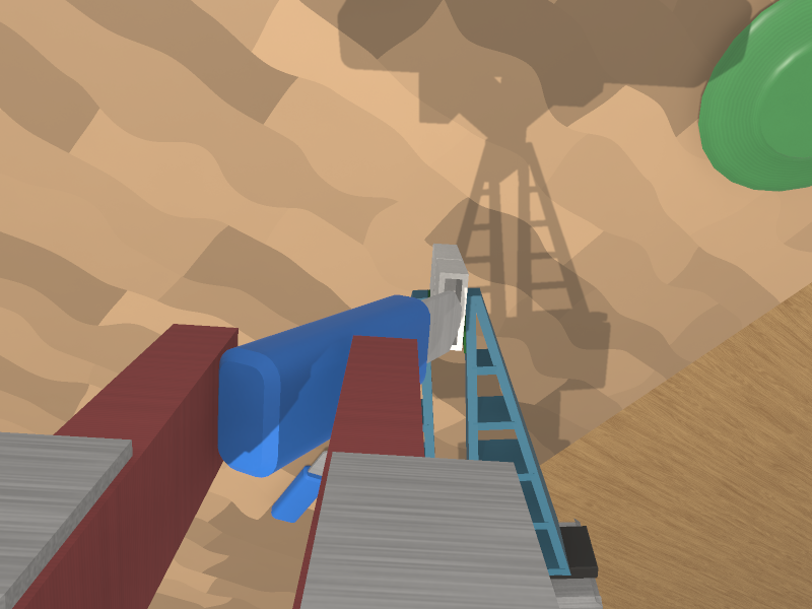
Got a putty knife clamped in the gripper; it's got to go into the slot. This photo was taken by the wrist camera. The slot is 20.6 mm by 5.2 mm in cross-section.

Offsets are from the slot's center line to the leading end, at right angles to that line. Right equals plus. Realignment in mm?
-2 mm

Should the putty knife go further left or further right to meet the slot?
left

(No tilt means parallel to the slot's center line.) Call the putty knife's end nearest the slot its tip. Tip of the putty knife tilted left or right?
Right

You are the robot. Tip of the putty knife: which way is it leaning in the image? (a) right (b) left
a

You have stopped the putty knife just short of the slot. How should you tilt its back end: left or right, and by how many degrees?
Right, 25.2°

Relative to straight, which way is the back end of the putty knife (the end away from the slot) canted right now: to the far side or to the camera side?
Camera side

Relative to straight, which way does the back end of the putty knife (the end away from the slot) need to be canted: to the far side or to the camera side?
Far side

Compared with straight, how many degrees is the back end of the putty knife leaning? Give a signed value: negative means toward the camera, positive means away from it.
-11.2°
